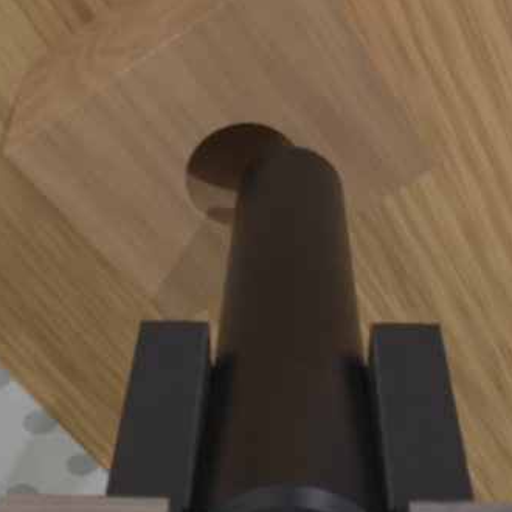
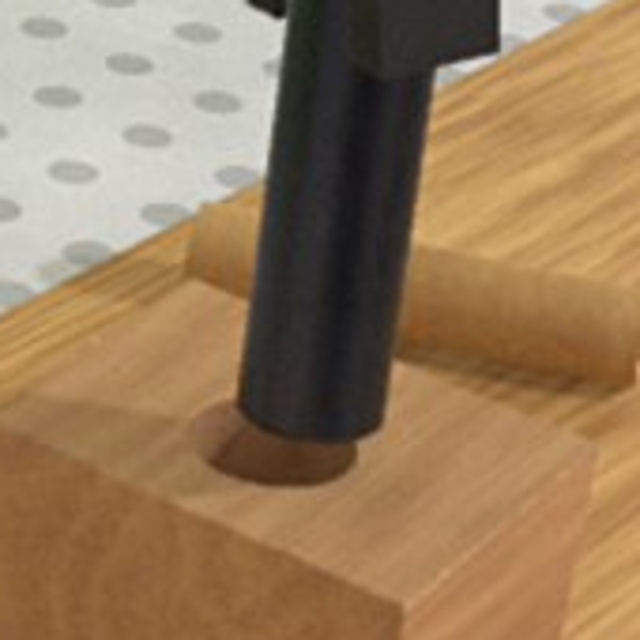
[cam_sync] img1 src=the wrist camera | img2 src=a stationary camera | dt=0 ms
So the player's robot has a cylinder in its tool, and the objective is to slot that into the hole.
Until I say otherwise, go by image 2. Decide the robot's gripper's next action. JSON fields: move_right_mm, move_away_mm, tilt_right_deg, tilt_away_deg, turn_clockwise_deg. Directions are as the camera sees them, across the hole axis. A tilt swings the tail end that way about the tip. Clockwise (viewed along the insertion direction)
{"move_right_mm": -5.2, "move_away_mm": 7.8, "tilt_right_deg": 1, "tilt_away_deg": -11, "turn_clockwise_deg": 0}
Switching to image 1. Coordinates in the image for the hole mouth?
(244, 176)
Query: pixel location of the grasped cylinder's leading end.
(290, 192)
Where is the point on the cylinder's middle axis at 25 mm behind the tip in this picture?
(290, 245)
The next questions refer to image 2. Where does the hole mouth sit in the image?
(272, 441)
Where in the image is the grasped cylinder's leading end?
(308, 419)
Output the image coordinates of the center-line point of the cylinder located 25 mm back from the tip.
(328, 274)
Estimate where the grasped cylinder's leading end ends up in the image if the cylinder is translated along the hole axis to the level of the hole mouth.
(300, 471)
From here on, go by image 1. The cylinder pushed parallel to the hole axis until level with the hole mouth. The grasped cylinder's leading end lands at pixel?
(283, 171)
